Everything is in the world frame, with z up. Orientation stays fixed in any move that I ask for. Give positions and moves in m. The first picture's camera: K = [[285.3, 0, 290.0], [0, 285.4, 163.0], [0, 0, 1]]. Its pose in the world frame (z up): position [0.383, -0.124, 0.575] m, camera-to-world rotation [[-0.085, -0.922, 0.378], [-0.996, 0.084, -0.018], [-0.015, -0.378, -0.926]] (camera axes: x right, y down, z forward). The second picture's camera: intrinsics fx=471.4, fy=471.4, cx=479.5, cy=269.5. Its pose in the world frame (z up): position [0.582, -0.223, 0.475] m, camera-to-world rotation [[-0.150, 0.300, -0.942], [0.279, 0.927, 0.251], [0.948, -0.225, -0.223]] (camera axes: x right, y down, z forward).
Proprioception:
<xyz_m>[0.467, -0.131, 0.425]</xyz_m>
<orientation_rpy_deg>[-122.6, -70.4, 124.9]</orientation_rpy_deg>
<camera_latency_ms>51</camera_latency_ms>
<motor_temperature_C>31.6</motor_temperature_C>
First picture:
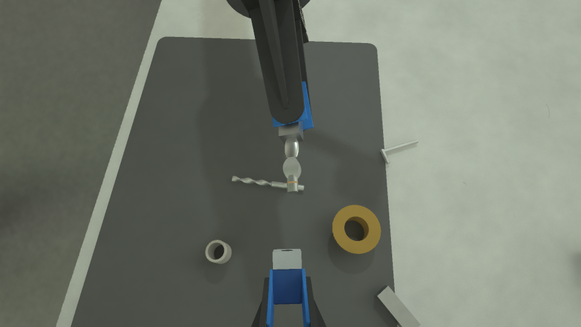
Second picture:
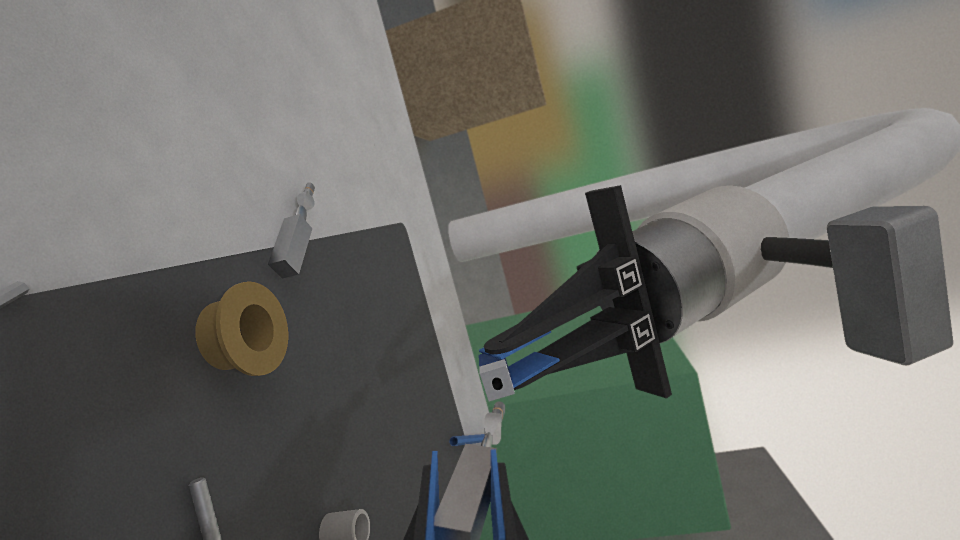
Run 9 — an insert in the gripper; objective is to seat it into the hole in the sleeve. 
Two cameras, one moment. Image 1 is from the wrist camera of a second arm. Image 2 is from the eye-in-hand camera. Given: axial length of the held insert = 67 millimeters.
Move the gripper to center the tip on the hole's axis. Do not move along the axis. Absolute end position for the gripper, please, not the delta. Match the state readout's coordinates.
[0.467, -0.127, 0.425]

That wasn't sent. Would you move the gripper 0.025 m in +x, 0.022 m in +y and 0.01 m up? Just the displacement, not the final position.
[0.025, 0.022, 0.010]
